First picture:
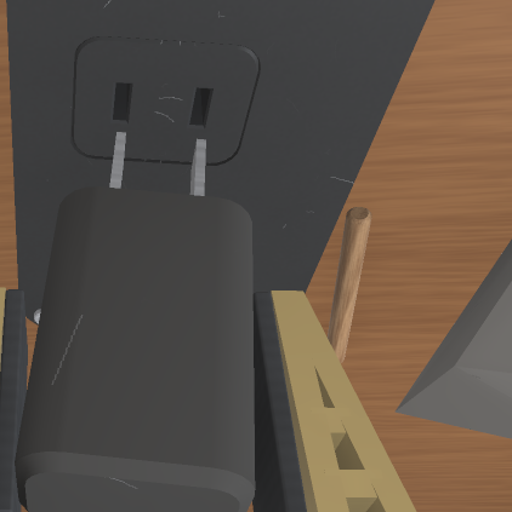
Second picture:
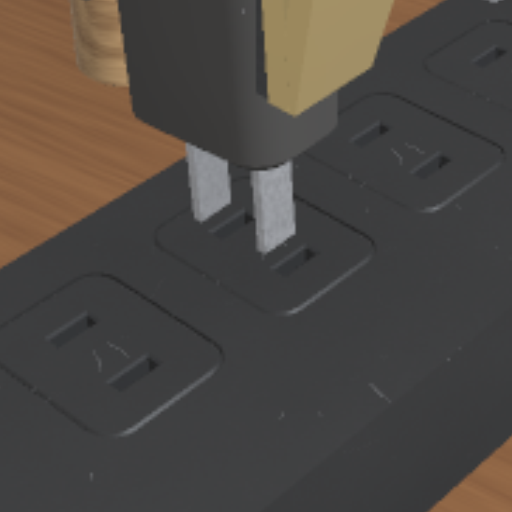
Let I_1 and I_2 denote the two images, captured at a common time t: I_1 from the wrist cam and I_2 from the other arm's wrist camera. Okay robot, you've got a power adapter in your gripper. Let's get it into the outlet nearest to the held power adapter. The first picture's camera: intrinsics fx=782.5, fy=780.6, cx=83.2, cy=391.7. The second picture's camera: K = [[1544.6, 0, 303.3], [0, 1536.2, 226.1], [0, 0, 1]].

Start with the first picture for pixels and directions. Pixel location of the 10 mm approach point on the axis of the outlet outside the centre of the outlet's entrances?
[161, 148]
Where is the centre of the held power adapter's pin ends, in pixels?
[159, 149]
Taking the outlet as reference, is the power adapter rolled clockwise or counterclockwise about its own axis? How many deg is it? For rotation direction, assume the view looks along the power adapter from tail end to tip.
Counterclockwise, 1.4°
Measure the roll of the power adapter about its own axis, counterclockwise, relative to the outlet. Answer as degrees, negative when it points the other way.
1.4
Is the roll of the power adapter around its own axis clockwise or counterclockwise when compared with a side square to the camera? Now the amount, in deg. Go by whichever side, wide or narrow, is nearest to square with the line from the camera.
Clockwise, 2.0°
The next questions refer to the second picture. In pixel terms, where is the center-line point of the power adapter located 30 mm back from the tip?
[227, 47]
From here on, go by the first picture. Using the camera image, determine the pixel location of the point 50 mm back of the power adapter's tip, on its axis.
[137, 412]
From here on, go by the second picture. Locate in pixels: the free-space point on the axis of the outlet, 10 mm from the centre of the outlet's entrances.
[262, 188]
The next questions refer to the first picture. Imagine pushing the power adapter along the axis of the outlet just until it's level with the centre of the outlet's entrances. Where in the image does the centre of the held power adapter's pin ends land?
[159, 127]
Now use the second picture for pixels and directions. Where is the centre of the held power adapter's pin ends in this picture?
[244, 227]
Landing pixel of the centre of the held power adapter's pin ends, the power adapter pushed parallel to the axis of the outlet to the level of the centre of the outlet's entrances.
[245, 256]
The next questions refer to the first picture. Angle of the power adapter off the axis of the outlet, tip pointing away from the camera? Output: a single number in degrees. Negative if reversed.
0.6
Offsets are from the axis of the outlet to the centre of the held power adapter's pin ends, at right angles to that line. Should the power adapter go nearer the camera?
Yes
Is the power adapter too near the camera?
No
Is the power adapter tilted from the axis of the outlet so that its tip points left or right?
Right
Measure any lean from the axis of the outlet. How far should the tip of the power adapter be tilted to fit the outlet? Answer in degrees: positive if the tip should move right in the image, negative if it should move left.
-3.7°
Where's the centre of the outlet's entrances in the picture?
[160, 106]
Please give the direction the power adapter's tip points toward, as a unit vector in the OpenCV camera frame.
[0.11, -0.84, 0.53]
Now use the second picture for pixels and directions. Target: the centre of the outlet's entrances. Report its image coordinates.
[263, 241]
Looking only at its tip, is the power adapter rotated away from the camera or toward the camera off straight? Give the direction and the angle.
Toward the camera, 2.7°
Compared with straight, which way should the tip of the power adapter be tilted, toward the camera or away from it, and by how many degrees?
Away from the camera, 2.7°
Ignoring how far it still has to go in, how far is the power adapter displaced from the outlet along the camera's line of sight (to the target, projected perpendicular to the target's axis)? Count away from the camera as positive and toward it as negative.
-3 mm
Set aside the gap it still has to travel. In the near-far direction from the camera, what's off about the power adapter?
It's too near the camera.
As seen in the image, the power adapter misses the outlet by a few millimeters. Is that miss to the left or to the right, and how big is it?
To the left, 3 mm
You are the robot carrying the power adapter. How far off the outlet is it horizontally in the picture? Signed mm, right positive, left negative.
-3 mm
